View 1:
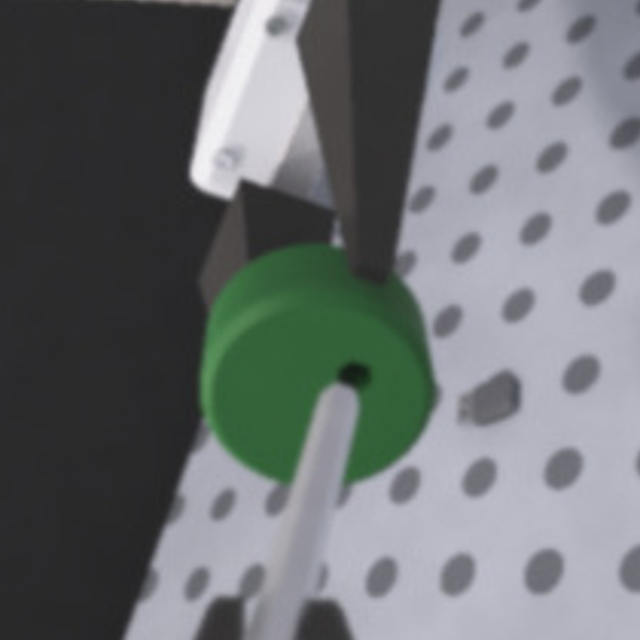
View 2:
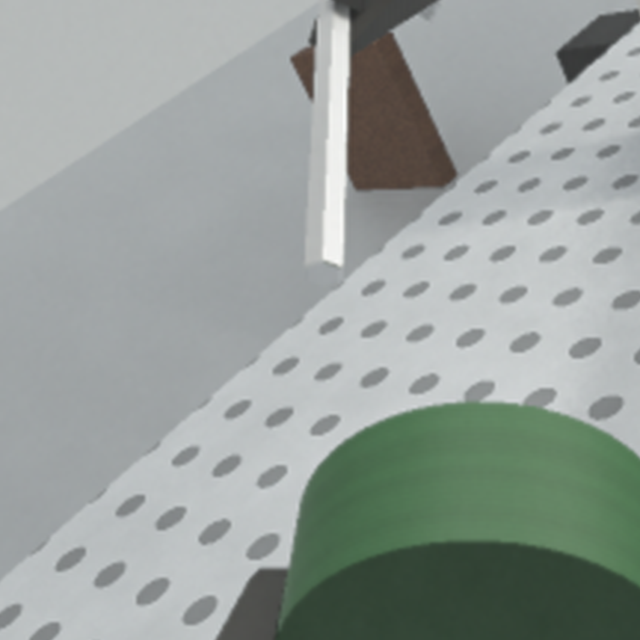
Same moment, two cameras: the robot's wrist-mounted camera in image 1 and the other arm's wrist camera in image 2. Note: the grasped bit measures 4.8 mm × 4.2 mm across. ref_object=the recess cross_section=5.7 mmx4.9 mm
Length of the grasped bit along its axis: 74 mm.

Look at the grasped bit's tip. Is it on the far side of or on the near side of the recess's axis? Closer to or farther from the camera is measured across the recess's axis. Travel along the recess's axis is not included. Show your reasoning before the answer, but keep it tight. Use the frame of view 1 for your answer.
View 1: leading end at (339, 400), recess at (354, 377)
View 2: leading end at (323, 274), recess at (428, 544)
Let g be the gap along the axis, d the offset away from view 1's camera, and s the offset to the right in view 1
s ≈ -2.1 mm
In view 1 it looks 2.5 mm out along the axis: 0.54 g + 0.84 d + 0.01 s = 2.5
In view 2 it looks 27.6 mm out along the axis: 0.78 g - 0.23 d - 0.58 s = 27.6
Solving: g = 29.2 mm, d = -15.8 mm
Final answer: near side

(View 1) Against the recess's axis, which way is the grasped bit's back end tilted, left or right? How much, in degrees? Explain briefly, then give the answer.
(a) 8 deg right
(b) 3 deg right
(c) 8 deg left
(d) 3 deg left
Leading end at (339, 400)
30 mm back along its center line: (304, 531)
If it were straight, that would be at (348, 569)
The difference has a component of 40.9 px left
At about 10.26 px/mm, that's 40.9 / 10.26 = 4.0 mm
Its back end leans asin(4.0 / 30) = 8° that way, so its leading end points right
Final answer: c

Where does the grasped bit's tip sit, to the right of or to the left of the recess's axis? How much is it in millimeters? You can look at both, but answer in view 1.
2.1 mm left

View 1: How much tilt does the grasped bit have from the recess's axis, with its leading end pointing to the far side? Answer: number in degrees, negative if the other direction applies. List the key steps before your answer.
Leading end at (339, 400)
30 mm back along its center line: (304, 531)
If it were straight, that would be at (348, 569)
The difference has a component of 36.7 px to the near side
At about 8.18 px/mm, that's 36.7 / 8.18 = 4.5 mm
Its back end leans asin(4.5 / 30) = 9° that way, so its leading end points to the far side
Final answer: 9

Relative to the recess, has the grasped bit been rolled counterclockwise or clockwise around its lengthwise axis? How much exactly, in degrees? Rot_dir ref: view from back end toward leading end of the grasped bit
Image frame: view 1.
4 deg counterclockwise

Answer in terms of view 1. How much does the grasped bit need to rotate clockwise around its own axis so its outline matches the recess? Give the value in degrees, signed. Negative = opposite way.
4

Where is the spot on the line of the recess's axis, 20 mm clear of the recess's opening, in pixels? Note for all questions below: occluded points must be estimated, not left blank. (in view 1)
(360, 460)

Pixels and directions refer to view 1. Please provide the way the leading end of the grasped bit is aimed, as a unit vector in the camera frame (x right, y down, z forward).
[0.18, -0.28, 0.94]

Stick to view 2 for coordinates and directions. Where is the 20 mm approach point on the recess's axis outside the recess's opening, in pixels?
(438, 392)

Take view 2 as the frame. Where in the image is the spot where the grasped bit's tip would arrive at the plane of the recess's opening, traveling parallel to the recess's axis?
(283, 479)

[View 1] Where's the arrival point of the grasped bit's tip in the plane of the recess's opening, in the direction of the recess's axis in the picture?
(334, 284)

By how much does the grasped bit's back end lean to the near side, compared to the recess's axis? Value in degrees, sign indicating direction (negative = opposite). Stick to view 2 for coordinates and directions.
10

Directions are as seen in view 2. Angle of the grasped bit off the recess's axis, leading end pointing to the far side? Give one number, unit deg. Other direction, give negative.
10

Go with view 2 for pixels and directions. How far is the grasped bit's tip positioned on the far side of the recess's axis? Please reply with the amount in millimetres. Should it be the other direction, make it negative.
-6.6

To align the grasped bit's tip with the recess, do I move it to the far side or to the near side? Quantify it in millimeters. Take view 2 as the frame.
6.6 mm to the far side
